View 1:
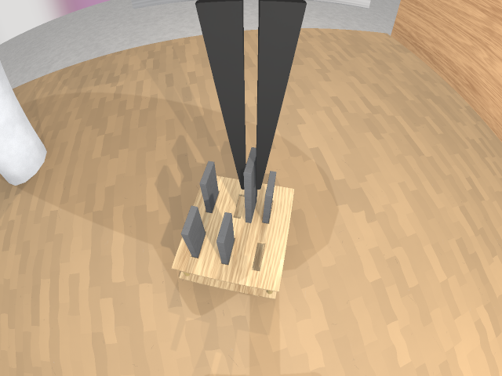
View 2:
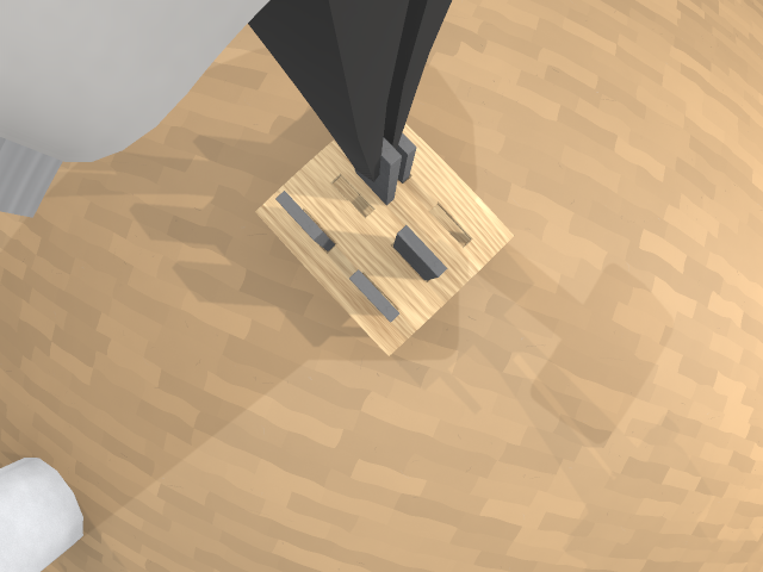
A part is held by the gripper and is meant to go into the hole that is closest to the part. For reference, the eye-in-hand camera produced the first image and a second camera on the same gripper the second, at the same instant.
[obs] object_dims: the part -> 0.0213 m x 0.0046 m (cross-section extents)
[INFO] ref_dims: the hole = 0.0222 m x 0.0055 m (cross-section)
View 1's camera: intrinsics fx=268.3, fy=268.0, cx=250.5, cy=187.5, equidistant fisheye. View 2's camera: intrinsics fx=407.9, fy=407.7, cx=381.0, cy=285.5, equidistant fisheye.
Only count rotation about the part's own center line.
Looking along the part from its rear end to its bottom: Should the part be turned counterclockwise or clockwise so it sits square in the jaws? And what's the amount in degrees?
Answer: 13° counterclockwise
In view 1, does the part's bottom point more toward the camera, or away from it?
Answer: Away
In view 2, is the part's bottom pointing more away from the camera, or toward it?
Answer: Away
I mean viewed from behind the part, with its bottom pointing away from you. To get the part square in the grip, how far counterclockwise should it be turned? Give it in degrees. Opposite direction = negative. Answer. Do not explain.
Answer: 13
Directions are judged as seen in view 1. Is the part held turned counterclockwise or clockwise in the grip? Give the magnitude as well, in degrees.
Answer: 13° clockwise
